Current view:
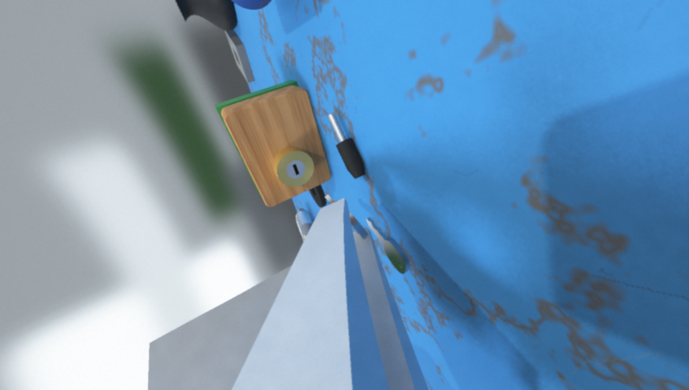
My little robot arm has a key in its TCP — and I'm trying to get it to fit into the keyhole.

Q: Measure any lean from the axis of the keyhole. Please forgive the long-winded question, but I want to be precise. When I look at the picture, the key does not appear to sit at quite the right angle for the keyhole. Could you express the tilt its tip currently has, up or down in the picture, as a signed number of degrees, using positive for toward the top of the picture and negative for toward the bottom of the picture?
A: -6°
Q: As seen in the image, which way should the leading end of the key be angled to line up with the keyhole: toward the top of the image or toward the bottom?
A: top
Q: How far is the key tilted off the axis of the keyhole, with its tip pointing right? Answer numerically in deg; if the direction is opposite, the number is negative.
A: +2
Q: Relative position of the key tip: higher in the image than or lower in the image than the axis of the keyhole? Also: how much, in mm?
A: 3.7 mm lower
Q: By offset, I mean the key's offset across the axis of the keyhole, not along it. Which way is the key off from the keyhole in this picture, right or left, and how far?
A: Right, 6.2 mm
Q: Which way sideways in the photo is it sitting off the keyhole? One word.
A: right
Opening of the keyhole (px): (296, 169)
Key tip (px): (326, 196)
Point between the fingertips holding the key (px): (346, 218)
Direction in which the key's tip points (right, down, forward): [-0.42, -0.35, 0.84]
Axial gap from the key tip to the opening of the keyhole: 42.5 mm
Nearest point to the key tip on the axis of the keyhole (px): (317, 193)
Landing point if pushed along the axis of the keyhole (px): (304, 172)
